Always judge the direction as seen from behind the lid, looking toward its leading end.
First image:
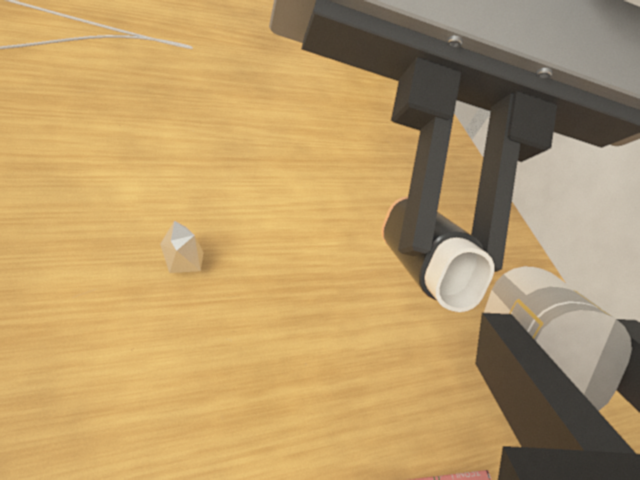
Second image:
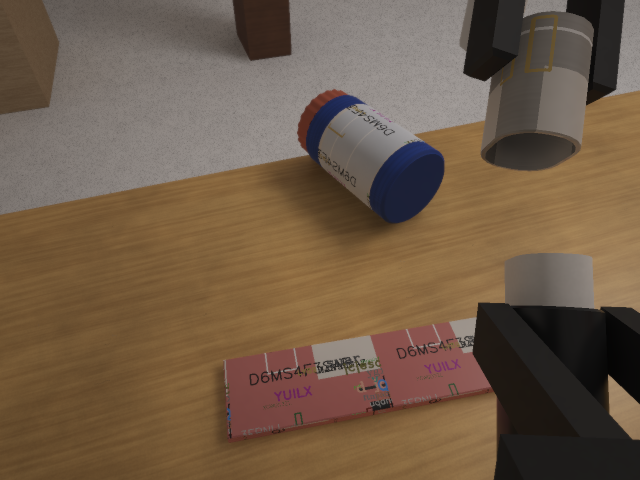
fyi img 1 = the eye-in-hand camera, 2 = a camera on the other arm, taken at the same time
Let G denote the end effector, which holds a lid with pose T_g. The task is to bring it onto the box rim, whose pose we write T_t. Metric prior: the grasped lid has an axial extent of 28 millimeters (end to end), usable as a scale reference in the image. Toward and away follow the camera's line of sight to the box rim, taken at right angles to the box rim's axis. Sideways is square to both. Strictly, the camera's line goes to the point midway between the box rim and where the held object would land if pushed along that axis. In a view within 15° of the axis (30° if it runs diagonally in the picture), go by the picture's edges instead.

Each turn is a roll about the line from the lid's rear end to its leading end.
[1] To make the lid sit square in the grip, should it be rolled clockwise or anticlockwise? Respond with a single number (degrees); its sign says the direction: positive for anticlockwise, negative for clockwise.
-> 11.0
